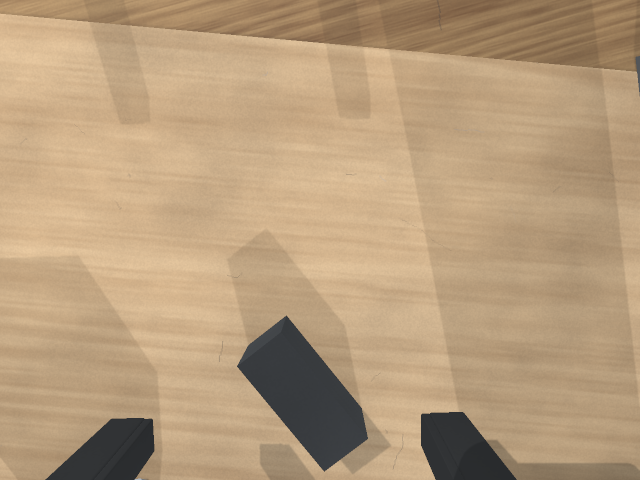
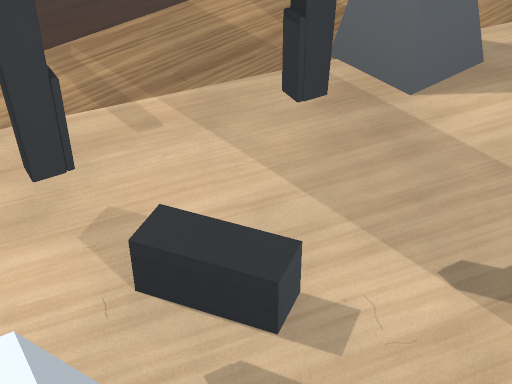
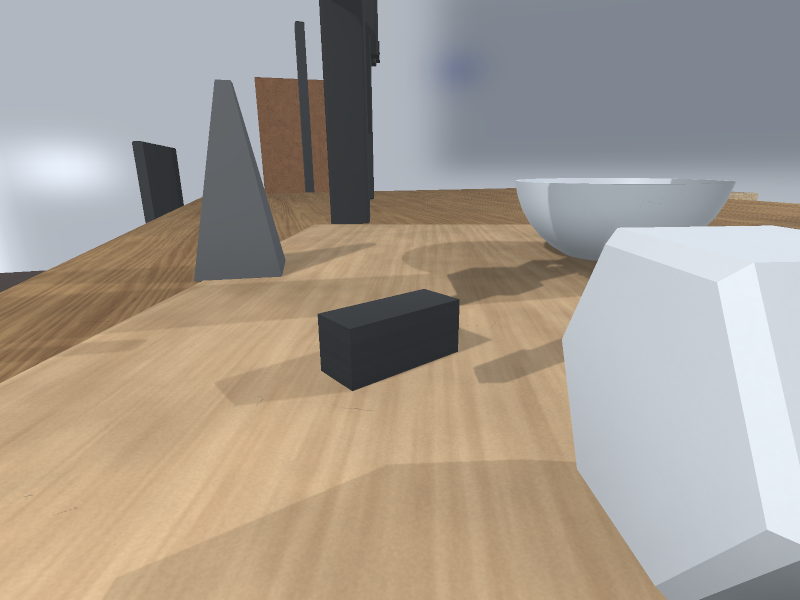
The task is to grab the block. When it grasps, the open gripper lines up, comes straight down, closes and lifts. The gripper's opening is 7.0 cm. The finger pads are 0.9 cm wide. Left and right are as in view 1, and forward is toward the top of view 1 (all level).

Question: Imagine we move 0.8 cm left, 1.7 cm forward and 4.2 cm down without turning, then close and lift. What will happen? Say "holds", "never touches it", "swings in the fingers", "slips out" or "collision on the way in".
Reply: slips out

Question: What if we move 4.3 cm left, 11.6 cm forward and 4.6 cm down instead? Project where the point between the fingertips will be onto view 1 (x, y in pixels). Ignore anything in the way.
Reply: (176, 47)

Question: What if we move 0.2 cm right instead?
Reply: (295, 431)

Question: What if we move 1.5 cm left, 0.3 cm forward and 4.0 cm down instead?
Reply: (256, 361)

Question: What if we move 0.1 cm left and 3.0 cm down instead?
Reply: (291, 380)
